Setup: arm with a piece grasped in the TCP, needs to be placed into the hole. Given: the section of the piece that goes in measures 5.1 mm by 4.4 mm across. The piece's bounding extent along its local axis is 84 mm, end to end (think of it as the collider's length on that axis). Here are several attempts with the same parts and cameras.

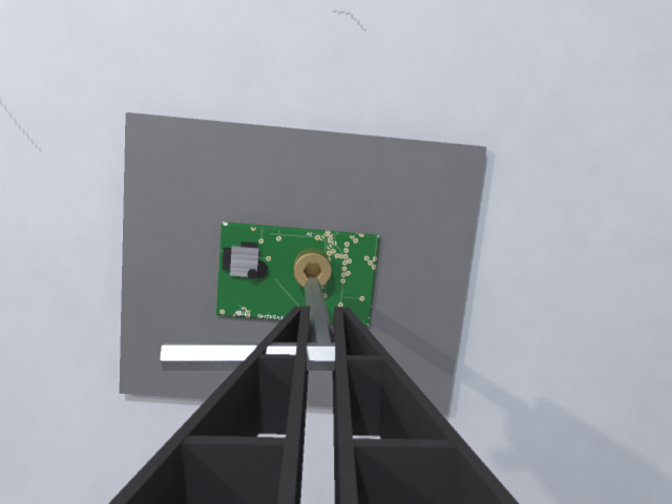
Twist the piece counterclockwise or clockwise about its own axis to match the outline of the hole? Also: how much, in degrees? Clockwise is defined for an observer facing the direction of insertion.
clockwise, 4 degrees
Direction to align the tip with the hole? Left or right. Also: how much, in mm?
0 mm
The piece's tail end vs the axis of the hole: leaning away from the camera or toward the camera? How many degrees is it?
toward, 7 degrees
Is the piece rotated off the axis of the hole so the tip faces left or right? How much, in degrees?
left, 1 degree
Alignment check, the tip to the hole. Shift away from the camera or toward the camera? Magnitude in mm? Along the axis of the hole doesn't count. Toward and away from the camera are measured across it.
toward, 2 mm
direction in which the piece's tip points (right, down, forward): [-0.06, -0.11, 0.99]
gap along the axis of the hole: 7 mm

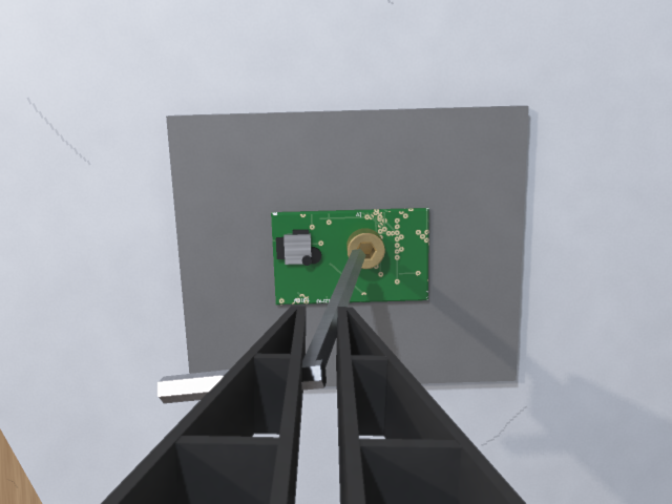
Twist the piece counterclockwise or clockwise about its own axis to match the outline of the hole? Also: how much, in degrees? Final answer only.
clockwise, 8 degrees
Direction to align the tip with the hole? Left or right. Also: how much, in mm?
right, 3 mm
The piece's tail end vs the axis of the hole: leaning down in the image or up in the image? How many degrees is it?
0 degrees
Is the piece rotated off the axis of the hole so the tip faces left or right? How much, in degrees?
right, 9 degrees
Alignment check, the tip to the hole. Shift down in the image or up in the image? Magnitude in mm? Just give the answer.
down, 1 mm
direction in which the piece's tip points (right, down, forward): [0.14, -0.26, 0.96]
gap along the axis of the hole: 9 mm

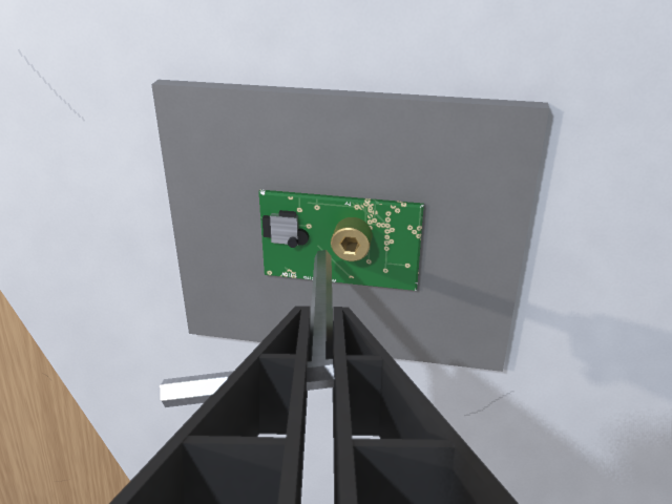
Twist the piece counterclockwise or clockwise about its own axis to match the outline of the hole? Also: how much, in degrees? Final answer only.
clockwise, 9 degrees
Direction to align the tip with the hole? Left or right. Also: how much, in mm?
right, 7 mm
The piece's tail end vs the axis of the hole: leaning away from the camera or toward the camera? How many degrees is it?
toward, 20 degrees
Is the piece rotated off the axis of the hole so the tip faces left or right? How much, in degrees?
left, 5 degrees
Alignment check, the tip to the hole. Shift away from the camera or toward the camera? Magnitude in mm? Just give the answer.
toward, 5 mm
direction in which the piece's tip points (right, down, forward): [-0.01, -0.25, 0.97]
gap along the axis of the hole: 4 mm

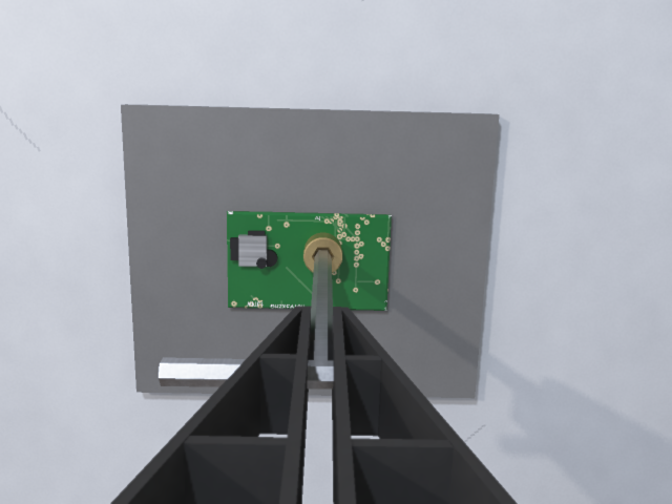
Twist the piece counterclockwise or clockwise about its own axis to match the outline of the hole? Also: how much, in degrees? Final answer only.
0 degrees
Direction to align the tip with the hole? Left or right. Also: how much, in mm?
0 mm
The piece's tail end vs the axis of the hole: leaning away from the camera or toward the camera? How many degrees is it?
0 degrees
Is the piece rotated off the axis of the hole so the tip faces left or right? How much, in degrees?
0 degrees
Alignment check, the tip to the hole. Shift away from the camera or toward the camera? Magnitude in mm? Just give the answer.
0 mm
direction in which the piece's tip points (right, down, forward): [-0.01, -0.25, 0.97]
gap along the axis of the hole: 0 mm

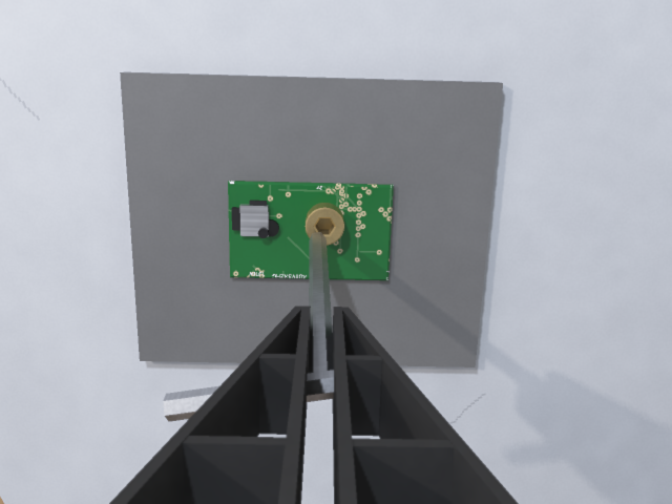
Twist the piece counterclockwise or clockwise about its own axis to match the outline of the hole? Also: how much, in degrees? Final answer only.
clockwise, 10 degrees
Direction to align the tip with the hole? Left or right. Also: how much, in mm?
right, 2 mm
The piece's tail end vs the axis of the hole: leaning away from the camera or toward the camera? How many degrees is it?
away, 3 degrees
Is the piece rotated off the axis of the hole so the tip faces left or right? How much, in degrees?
left, 1 degree
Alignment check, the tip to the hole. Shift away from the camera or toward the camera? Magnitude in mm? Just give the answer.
toward, 3 mm
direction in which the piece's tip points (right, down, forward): [-0.04, -0.35, 0.94]
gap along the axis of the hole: 3 mm

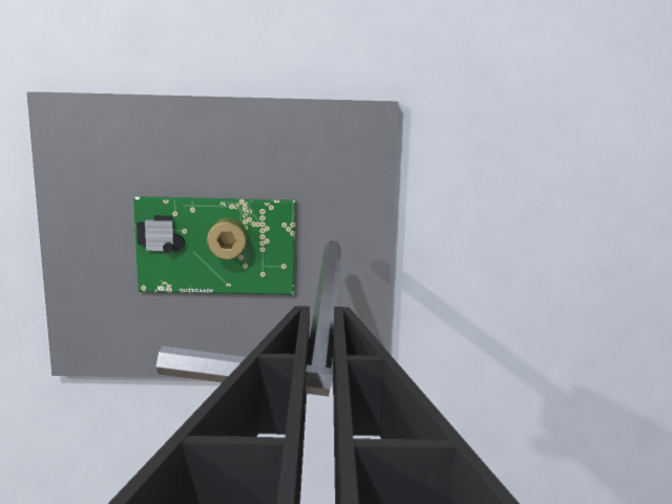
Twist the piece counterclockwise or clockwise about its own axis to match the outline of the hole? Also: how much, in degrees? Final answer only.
counterclockwise, 6 degrees
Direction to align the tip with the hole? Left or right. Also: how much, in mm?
left, 33 mm
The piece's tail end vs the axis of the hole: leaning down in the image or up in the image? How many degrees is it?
down, 3 degrees
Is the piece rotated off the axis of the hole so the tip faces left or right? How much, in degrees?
right, 3 degrees
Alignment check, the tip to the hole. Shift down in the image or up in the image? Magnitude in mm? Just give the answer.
up, 1 mm
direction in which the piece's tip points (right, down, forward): [0.03, -0.30, 0.95]
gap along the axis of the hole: 6 mm
